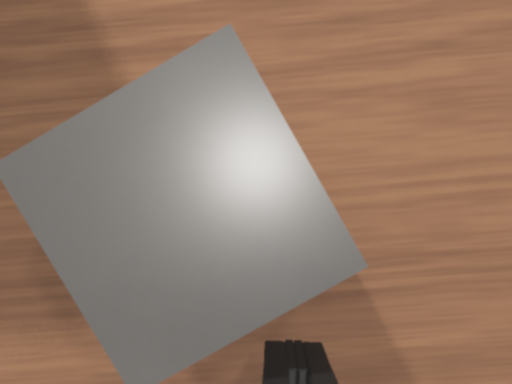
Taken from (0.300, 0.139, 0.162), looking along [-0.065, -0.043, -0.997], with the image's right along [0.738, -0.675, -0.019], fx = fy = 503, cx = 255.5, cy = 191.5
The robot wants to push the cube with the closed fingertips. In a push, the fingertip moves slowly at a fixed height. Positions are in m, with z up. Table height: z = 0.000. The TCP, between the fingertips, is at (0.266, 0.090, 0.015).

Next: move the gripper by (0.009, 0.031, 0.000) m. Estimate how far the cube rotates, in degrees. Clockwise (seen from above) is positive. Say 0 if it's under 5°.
0

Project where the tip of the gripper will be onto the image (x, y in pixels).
(245, 255)

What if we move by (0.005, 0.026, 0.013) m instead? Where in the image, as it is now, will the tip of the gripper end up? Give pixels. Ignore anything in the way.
(242, 286)

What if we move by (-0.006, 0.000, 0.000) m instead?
(279, 361)

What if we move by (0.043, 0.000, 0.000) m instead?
(402, 252)
